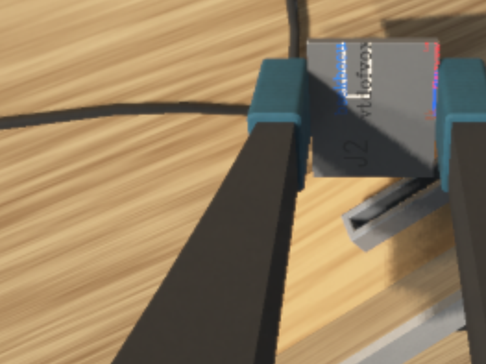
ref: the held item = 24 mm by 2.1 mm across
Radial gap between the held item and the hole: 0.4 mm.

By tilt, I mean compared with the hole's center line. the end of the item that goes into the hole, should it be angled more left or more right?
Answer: right
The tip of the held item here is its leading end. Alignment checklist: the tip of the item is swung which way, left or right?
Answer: left
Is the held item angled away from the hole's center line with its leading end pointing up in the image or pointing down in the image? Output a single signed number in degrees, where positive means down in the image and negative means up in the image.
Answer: 25.4
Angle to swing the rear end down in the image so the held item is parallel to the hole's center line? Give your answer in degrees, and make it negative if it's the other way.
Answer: 25.4
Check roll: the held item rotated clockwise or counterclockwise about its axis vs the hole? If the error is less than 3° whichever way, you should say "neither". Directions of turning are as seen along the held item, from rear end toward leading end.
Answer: clockwise
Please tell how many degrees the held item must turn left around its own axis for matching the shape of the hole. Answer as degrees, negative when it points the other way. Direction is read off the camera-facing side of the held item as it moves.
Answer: -20.3
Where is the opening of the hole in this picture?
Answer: [401, 193]
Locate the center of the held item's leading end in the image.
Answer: [372, 174]
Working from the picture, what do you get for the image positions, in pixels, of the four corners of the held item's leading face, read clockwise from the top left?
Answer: [313, 170], [432, 170], [432, 178], [313, 178]
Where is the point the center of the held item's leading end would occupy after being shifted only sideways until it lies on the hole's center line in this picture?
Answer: [383, 172]
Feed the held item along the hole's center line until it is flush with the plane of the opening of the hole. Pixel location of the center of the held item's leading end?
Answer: [392, 195]
